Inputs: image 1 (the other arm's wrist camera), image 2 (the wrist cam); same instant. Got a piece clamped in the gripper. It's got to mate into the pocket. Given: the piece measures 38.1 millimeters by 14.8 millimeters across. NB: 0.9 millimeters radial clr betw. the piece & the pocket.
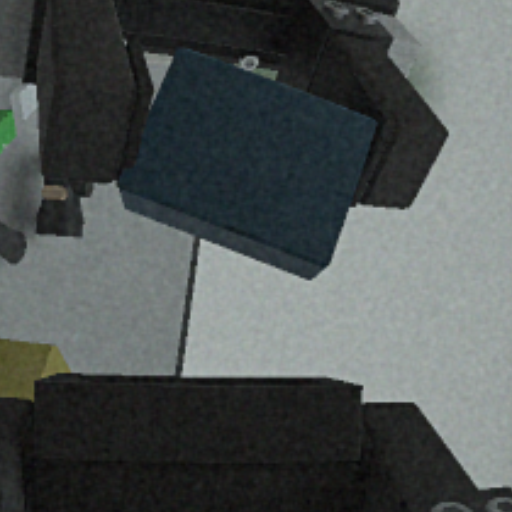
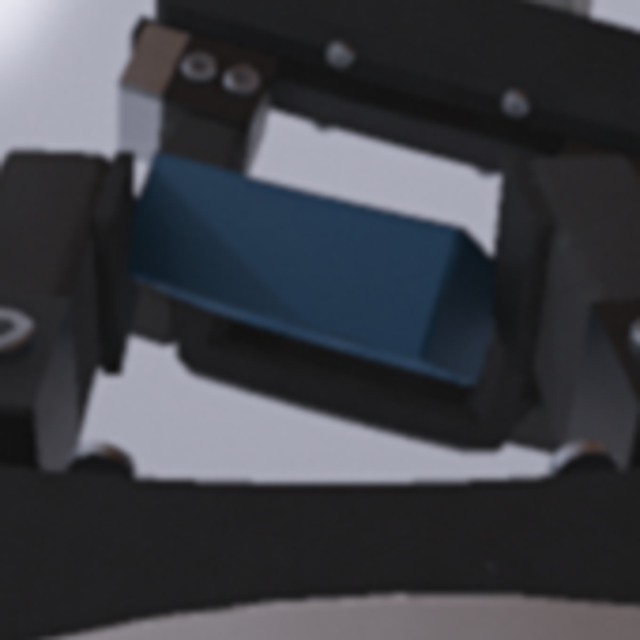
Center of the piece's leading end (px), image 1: (219, 236)
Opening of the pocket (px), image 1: (196, 380)
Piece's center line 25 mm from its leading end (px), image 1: (266, 114)
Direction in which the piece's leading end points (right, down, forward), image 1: [-0.37, 0.91, -0.19]
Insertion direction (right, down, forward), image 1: [-0.02, 0.99, -0.13]
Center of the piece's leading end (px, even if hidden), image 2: (354, 295)
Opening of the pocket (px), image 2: (364, 323)
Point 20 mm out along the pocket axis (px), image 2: (377, 306)
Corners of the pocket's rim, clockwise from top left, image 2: (255, 236), (503, 306), (476, 409), (221, 337)
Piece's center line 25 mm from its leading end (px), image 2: (289, 257)
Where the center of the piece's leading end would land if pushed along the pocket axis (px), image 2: (342, 318)
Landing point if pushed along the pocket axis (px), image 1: (217, 381)
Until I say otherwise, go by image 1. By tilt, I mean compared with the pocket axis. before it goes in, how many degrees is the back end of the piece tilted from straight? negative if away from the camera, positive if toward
-6°
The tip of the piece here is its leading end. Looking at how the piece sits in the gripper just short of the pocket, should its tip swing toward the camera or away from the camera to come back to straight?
Its tip should swing 6° away from the camera.
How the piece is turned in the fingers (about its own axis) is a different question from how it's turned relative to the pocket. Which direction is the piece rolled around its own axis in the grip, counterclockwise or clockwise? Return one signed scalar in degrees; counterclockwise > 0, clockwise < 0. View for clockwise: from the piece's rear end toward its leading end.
-18
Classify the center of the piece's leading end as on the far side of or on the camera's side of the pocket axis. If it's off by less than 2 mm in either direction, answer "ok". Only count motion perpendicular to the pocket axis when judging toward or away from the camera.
ok
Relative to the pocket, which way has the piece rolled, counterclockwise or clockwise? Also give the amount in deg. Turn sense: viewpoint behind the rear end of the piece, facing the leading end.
Clockwise, 1 degree
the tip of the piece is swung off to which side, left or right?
left
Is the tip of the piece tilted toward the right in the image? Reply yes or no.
no
